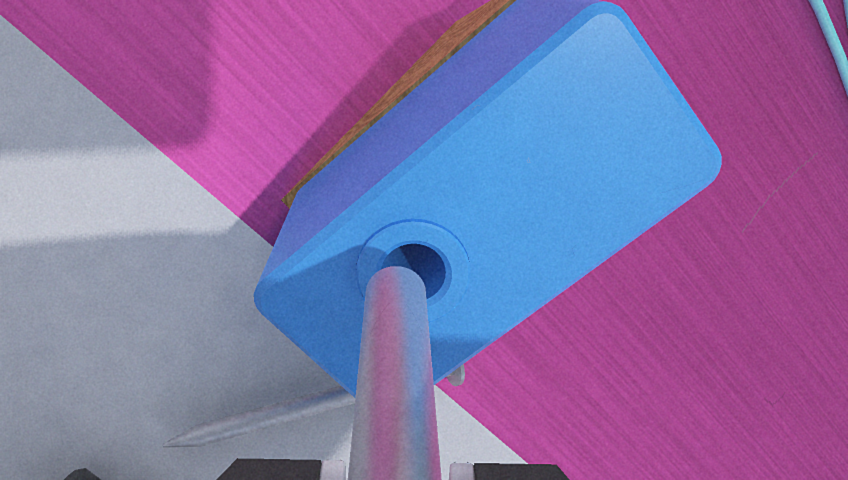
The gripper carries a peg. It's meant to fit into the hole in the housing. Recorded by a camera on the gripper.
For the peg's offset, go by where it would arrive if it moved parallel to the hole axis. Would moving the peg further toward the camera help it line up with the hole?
No

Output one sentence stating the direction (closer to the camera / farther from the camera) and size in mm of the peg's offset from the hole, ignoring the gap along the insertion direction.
The peg is 3.2 mm closer to the camera.

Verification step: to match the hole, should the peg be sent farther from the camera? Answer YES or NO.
YES

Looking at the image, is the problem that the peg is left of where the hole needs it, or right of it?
It's left of it.

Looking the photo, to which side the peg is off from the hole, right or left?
Left
